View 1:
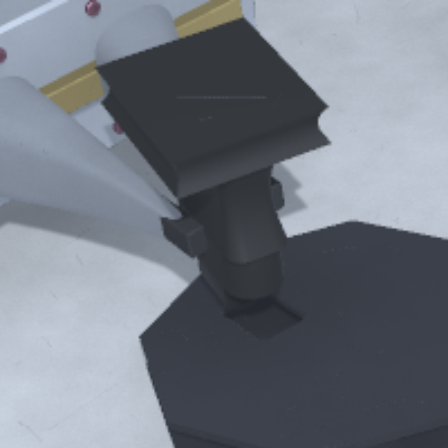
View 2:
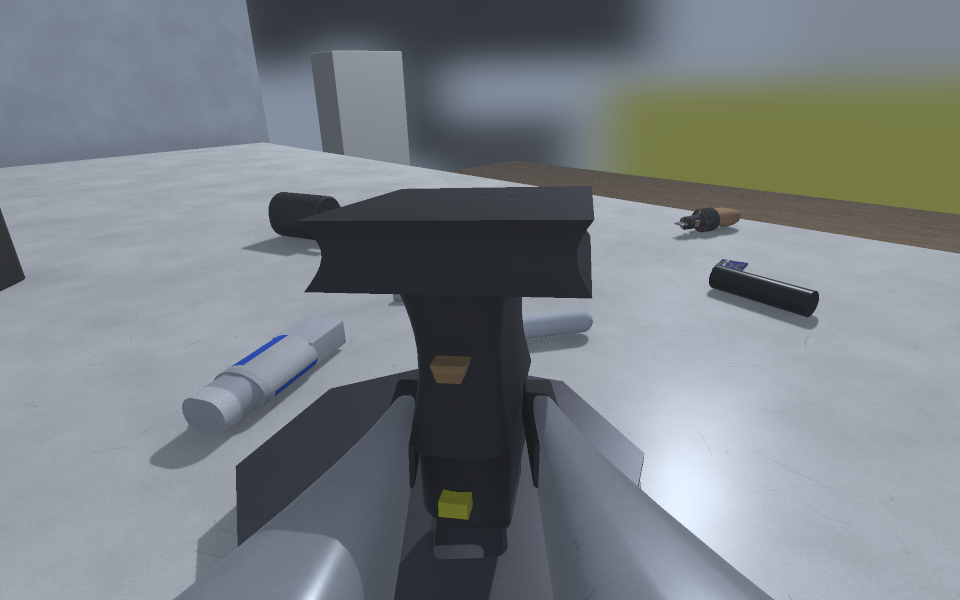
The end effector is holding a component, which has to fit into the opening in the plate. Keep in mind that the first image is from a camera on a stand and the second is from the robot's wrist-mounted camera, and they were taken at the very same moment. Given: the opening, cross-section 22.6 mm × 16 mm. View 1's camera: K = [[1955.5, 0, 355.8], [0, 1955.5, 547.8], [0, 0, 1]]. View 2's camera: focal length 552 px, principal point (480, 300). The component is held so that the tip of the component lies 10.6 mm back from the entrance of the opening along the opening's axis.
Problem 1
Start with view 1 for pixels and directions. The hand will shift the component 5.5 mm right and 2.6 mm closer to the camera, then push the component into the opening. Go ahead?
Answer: Not yet. Tilt the component's tail end 3° left and 5° farther from the camera, pivoting on its leading end. Roll it 11° counterclockwise, as seen from its tail end. Then make that move, and slide it straight in.

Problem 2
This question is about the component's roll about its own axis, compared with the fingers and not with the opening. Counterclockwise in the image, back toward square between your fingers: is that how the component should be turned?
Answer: Yes

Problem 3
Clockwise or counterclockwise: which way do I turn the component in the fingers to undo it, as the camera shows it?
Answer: counterclockwise
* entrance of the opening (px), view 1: (262, 312)
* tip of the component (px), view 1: (236, 281)
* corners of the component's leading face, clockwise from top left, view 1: (199, 270), (244, 253), (275, 292), (229, 309)
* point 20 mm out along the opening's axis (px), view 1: (251, 255)
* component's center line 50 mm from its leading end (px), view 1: (216, 136)
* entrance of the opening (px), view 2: (468, 517)
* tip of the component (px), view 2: (482, 496)
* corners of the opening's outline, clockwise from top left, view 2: (438, 486), (499, 484), (504, 554), (432, 556)
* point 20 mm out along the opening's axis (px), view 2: (465, 448)
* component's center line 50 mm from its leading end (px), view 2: (474, 280)
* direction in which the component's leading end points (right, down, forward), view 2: [0.03, 0.96, 0.28]
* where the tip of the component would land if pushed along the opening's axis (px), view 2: (483, 532)
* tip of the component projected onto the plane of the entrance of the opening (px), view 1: (242, 311)

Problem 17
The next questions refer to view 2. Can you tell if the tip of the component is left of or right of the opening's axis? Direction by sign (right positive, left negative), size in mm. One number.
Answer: 3.4

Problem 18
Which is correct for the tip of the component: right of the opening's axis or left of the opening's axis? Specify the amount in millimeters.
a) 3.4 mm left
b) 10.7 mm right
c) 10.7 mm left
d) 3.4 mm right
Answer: d
